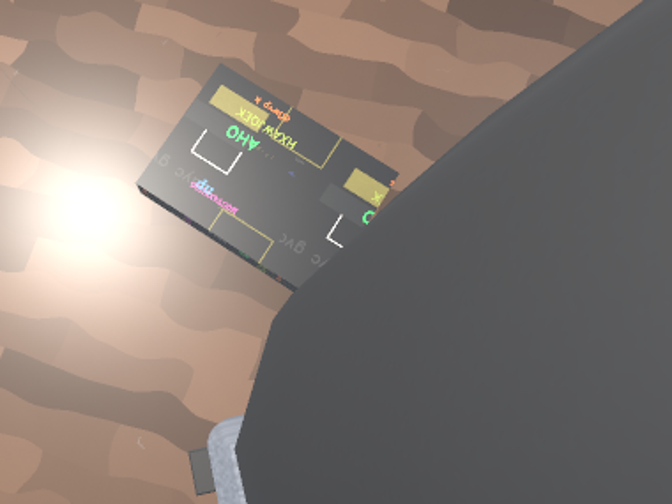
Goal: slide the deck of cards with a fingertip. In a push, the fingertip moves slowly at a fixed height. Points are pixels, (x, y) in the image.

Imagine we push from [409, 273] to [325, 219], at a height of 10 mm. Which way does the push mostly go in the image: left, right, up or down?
left

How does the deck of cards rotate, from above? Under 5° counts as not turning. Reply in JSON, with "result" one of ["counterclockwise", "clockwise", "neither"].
{"result": "neither"}
